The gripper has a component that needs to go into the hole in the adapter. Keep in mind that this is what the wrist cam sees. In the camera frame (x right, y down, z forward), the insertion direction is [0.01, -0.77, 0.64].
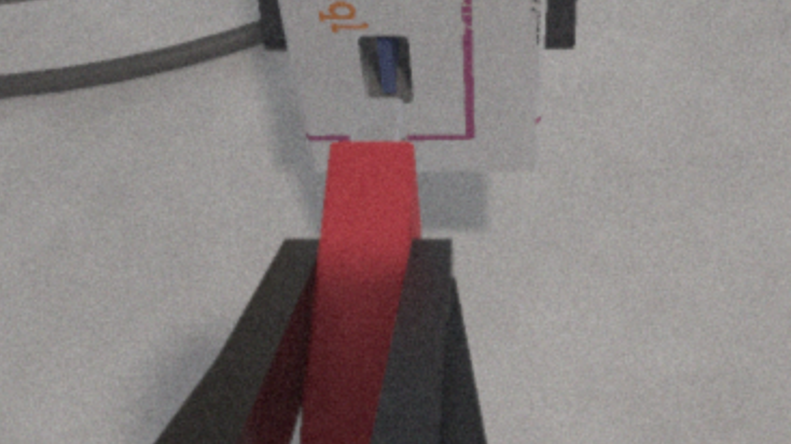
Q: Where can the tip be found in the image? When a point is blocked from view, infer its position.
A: (382, 130)
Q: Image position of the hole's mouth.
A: (386, 70)
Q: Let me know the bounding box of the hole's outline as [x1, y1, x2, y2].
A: [357, 35, 414, 103]
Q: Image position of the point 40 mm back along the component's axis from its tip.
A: (362, 395)
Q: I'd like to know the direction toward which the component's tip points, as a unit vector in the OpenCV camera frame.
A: [0.01, -0.77, 0.64]
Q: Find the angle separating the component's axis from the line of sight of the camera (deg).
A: 52°
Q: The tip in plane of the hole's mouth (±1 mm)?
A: No
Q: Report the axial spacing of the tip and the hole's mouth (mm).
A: 11.1 mm
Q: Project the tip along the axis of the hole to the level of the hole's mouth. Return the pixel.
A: (386, 70)
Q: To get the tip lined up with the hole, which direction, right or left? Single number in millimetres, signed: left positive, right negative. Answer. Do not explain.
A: 0.0
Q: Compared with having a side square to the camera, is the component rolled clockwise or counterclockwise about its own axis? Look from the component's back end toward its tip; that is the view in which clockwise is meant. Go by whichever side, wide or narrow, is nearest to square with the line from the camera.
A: Counterclockwise
